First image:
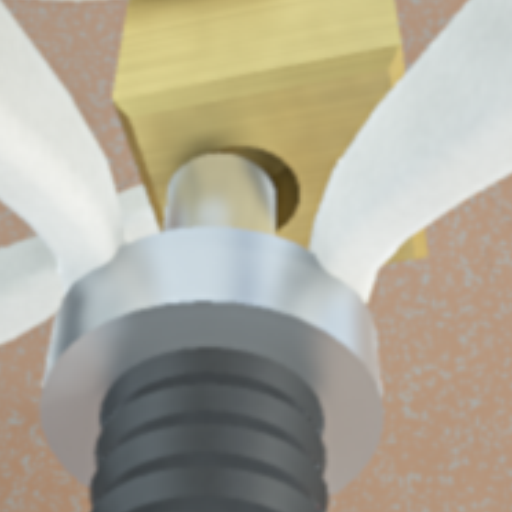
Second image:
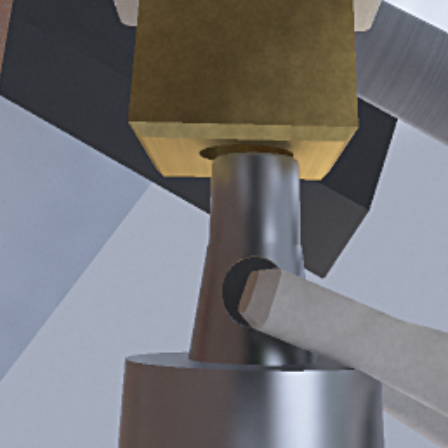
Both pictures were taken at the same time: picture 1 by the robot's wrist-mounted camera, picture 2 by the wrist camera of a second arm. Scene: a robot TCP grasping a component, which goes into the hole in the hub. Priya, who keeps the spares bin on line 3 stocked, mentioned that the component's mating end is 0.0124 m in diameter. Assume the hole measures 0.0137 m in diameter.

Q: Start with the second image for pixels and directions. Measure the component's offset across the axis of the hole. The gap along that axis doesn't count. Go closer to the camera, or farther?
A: Farther.

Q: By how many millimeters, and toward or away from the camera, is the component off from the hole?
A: 2.1 mm toward the camera.

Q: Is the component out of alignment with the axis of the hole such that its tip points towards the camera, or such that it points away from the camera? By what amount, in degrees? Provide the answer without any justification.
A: 0°
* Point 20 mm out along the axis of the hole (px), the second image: (243, 303)
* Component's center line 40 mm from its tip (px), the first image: (210, 470)
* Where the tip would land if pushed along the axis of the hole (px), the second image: (256, 152)
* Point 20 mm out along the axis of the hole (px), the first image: (239, 313)
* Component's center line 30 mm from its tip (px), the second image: (251, 401)
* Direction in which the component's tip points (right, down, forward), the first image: [0.01, -0.74, 0.67]
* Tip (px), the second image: (255, 161)
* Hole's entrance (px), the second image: (246, 154)
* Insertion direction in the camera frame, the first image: [0.01, -0.74, 0.67]
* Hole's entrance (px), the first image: (241, 195)
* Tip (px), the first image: (220, 195)
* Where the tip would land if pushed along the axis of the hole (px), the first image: (221, 189)
